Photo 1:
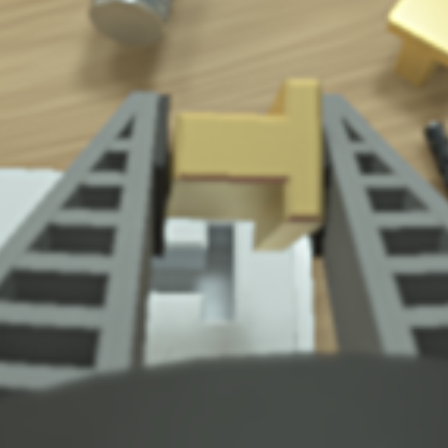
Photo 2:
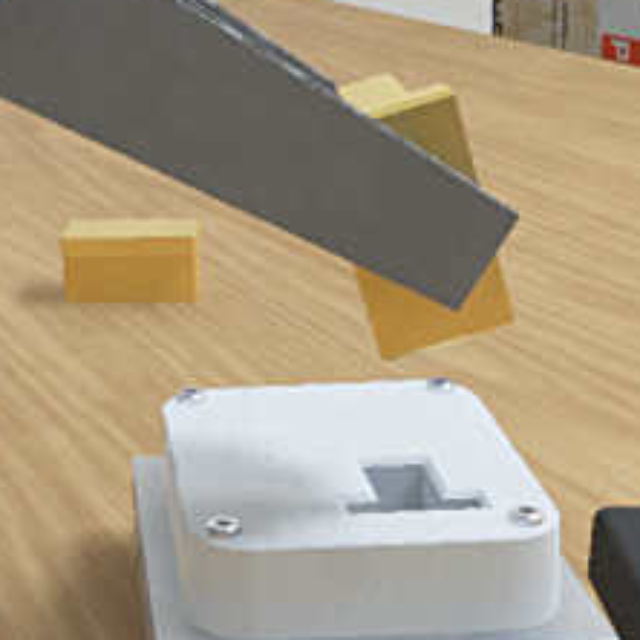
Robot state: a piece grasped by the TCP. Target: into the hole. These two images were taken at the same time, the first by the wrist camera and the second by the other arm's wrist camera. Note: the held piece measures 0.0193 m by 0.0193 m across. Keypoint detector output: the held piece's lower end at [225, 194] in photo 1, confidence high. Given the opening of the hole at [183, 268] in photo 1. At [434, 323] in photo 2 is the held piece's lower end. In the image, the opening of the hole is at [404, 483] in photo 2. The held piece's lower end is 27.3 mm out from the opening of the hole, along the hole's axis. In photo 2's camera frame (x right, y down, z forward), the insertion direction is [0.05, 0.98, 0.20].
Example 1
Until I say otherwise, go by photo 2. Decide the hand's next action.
Swing the piece's back end 13.9° to the right and 5.7° further from the camera, pivoting on its lower end. Shift the piece 4.5 mm to the left and 5.8 mm further from the camera. Then slide it straight in.
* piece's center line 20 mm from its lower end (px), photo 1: [237, 171]
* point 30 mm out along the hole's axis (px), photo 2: [403, 293]
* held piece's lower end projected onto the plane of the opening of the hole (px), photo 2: [435, 499]
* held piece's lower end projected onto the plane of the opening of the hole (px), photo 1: [218, 253]
